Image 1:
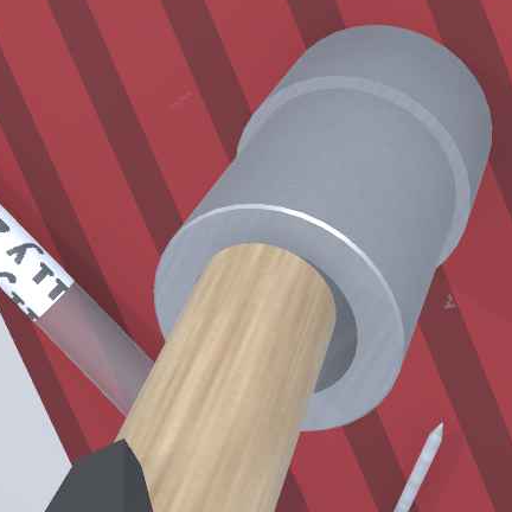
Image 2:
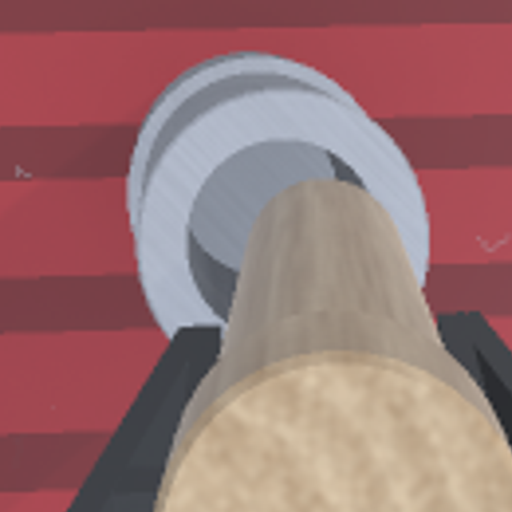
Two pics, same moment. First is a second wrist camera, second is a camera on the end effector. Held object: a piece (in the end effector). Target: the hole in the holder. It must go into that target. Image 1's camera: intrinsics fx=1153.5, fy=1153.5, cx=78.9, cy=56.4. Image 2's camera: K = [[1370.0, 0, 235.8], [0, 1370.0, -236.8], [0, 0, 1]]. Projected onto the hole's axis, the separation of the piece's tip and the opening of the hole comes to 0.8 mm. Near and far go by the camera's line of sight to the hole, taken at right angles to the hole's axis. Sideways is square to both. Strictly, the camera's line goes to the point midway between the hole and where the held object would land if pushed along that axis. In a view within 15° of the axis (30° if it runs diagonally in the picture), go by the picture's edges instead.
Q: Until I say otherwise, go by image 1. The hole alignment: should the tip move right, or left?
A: Right
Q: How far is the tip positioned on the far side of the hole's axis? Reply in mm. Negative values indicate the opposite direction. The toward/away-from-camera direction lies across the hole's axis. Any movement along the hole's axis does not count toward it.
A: -4
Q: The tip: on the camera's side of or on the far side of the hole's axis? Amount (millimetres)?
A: Camera's side, 4 mm
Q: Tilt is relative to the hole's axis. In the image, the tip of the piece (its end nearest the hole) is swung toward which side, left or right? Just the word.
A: left
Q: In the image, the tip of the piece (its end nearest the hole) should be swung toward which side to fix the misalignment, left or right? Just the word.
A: right
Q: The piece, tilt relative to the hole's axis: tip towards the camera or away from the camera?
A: Towards
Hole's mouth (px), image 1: [272, 322]
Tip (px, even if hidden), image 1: [270, 292]
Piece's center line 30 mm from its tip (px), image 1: [196, 468]
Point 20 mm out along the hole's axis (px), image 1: [218, 418]
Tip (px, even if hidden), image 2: [324, 257]
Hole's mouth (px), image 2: [283, 239]
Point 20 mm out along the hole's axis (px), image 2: [301, 275]
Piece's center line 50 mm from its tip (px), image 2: [333, 388]
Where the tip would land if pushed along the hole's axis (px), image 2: [323, 255]
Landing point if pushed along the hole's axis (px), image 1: [272, 289]
